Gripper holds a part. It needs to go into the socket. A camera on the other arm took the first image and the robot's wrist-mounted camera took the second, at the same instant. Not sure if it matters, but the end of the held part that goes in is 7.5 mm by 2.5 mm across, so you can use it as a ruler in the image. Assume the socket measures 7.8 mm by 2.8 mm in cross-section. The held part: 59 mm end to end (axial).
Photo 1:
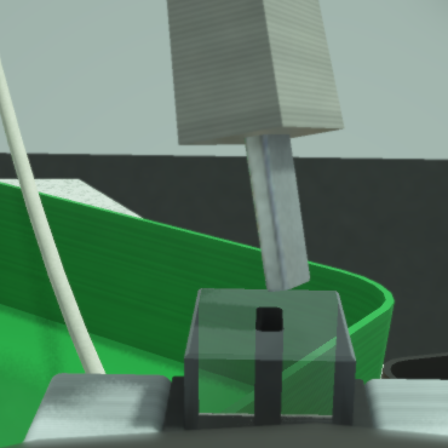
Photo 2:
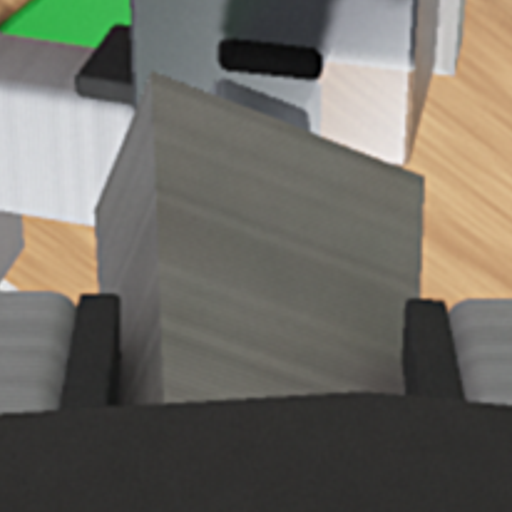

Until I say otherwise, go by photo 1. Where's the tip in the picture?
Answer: (289, 286)

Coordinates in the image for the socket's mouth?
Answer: (269, 318)

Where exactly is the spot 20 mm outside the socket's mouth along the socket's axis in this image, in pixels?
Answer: (274, 121)

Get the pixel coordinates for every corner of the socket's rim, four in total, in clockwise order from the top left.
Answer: (256, 306), (282, 307), (283, 332), (255, 331)

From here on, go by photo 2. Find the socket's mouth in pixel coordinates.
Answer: (270, 59)

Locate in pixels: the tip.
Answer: (258, 107)

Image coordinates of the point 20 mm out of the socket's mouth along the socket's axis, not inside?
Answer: (208, 210)

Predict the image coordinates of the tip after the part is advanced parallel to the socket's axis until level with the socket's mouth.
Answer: (268, 82)

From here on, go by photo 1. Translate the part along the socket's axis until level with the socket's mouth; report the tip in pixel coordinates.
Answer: (288, 319)

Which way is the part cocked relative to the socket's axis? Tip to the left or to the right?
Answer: Right

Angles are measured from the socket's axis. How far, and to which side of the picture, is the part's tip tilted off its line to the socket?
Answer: 10° to the right

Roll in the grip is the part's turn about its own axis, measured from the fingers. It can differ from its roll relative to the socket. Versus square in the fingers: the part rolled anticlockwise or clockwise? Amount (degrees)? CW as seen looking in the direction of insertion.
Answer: Clockwise, 21 deg

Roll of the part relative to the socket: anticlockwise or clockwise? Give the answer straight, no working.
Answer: Clockwise

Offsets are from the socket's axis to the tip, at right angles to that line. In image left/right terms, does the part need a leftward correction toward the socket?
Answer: Yes

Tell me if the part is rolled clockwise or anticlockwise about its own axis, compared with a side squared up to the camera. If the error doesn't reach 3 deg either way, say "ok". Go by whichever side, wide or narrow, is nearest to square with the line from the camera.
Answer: Clockwise

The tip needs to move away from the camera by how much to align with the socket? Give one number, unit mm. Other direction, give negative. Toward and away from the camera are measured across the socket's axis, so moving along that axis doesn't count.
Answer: 0

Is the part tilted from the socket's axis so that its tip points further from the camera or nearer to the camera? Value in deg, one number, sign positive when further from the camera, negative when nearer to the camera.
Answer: -12

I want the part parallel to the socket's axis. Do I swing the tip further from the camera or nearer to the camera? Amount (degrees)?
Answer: Further, 12 deg

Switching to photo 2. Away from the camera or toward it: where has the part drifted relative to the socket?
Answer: Away from it
